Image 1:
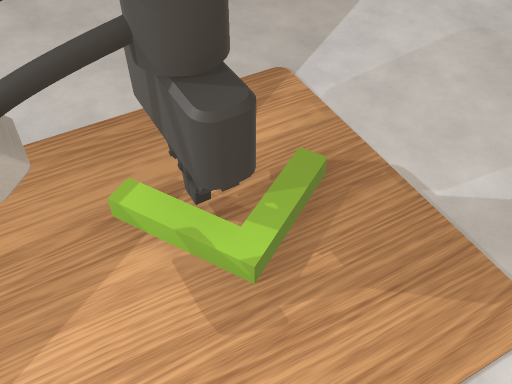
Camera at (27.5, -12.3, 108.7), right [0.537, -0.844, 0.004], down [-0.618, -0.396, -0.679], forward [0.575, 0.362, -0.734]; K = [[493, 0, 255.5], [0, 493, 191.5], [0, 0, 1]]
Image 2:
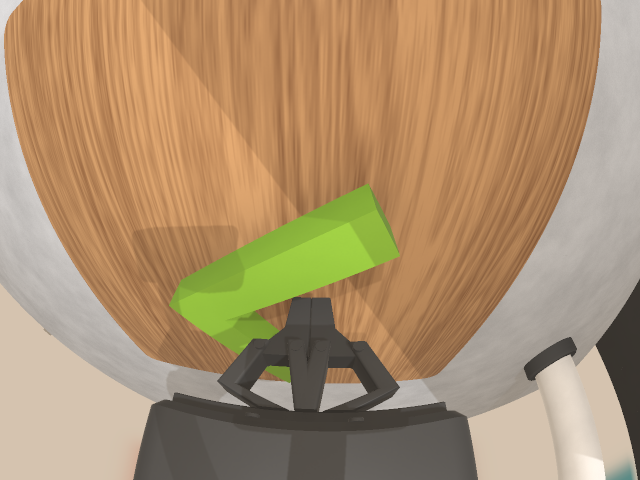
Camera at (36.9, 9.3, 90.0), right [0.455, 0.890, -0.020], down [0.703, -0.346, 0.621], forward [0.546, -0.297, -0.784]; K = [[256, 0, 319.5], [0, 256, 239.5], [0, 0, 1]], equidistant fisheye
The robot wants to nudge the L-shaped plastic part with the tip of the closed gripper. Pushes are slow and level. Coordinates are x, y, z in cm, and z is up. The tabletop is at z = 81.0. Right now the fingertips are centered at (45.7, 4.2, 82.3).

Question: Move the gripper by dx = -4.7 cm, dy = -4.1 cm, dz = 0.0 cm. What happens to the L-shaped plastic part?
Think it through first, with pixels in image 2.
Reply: The push goes from (311, 305) to (189, 267).
In image 2, it goes mostly left.
The center of mass is at (263, 312). Projected to the push's height, it's at (262, 317).
The push's line passes above the center of mass.
Pushing left, above the center of mass, turns it counterclockwise.
Answer: It slides, and turns counterclockwise by about 35° (seen from above).

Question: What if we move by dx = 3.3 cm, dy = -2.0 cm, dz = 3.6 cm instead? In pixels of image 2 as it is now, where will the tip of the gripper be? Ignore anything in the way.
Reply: (305, 397)

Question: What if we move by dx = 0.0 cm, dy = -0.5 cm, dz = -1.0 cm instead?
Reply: (304, 292)

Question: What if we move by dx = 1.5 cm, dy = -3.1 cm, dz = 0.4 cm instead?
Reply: (276, 337)
